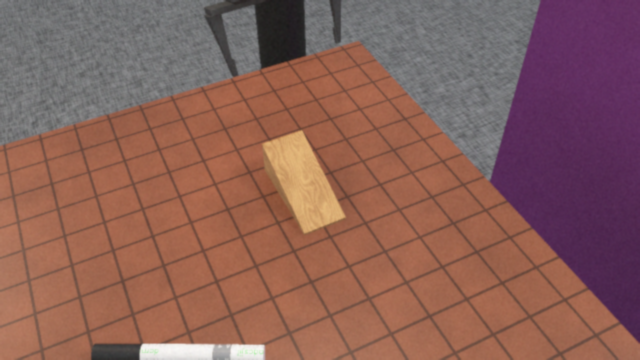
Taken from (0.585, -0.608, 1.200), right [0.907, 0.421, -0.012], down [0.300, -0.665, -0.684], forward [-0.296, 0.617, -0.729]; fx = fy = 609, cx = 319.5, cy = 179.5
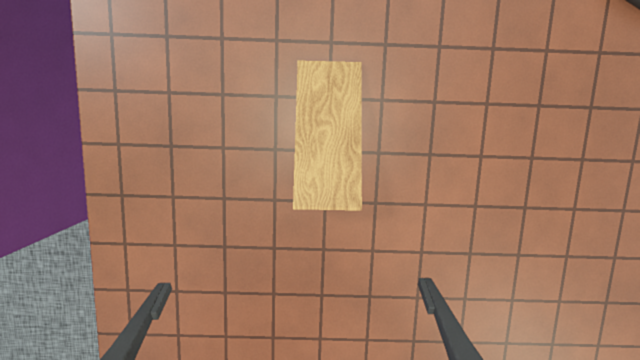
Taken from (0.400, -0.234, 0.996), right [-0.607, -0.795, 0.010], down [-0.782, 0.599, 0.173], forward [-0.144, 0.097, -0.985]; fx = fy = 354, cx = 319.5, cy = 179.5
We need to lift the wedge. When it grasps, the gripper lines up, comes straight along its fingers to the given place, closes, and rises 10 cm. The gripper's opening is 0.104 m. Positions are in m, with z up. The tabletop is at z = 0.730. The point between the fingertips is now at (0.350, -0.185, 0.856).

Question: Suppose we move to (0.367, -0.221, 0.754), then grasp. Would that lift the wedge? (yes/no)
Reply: yes

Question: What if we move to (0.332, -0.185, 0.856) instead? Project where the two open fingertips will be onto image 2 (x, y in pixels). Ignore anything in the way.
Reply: (200, 316) and (441, 311)

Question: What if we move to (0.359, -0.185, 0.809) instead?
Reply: (196, 234) and (385, 231)

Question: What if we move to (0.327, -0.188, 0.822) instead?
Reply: (232, 284) and (430, 280)

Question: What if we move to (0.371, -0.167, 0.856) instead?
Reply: (105, 273) and (354, 268)
